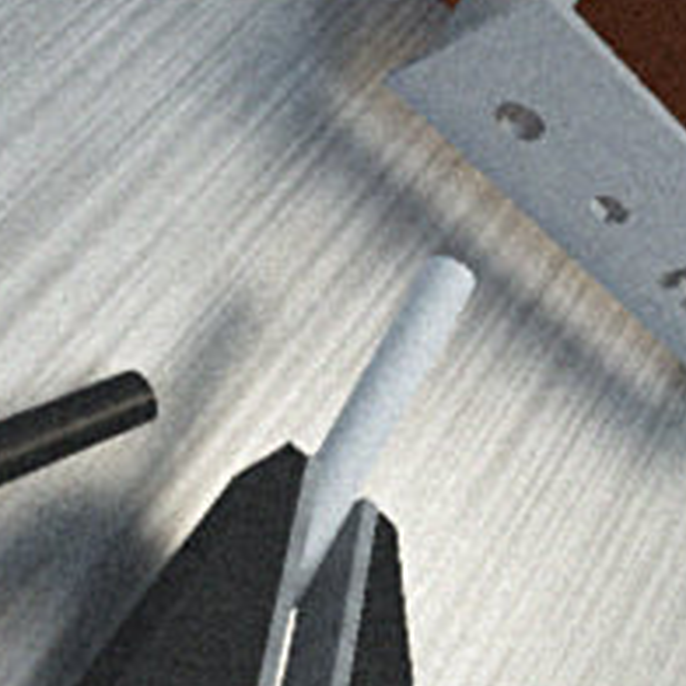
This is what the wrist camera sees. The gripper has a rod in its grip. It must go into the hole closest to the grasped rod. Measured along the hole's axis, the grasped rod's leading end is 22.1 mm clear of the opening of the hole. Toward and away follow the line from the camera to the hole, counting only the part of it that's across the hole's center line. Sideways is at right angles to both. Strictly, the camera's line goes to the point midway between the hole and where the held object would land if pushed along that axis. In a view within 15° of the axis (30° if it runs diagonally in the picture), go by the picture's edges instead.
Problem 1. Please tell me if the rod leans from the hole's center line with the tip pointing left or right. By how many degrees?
right, 2°

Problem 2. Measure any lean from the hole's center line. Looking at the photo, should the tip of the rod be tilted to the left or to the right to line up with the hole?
To the left.

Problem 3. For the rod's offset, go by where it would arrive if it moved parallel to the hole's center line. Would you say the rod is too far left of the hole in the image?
No

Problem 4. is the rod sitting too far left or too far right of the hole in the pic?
too far right

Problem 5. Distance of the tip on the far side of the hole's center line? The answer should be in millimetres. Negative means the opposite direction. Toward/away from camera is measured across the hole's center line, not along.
0.4

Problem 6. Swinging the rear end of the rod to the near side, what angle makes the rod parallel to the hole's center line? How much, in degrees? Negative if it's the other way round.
4

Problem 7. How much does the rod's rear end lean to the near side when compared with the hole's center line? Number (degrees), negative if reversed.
-4

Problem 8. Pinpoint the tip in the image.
[452, 270]

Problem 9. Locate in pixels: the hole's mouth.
[520, 121]

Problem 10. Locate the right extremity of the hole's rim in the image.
[544, 134]

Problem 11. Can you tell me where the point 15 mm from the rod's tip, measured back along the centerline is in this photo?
[389, 380]

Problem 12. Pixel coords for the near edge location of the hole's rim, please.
[527, 107]

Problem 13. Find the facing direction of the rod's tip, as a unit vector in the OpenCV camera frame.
[0.38, -0.81, 0.45]

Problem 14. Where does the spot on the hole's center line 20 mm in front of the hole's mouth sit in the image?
[453, 250]

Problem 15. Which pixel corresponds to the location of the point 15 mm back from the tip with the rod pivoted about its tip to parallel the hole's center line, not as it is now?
[395, 379]

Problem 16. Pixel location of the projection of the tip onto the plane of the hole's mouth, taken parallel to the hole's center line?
[525, 127]

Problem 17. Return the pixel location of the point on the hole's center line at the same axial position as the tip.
[445, 264]

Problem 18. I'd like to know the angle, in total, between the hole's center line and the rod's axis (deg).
4°
